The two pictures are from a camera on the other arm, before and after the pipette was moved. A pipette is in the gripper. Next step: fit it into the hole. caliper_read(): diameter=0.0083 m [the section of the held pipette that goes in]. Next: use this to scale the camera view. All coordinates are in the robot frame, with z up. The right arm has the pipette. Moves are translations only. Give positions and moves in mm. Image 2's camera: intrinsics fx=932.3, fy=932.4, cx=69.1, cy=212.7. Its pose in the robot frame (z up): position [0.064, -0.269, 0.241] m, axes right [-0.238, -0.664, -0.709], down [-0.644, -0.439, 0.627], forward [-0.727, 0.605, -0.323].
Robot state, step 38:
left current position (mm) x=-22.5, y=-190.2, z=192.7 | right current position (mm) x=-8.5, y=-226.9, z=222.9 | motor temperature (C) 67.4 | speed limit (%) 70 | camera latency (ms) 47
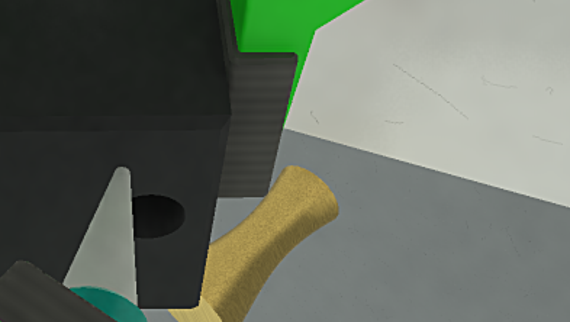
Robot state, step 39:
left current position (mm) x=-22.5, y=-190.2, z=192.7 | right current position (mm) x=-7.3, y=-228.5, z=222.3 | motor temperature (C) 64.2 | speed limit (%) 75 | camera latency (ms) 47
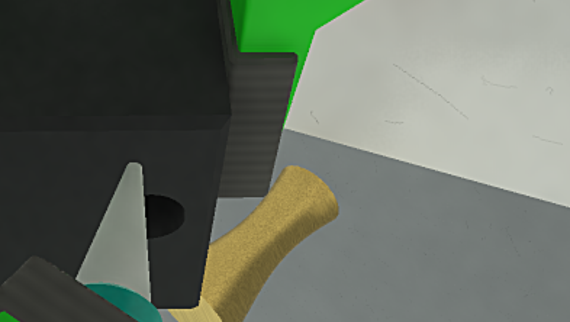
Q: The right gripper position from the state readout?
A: x=-7.3, y=-228.5, z=222.3
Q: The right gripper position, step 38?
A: x=-8.5, y=-226.9, z=222.9
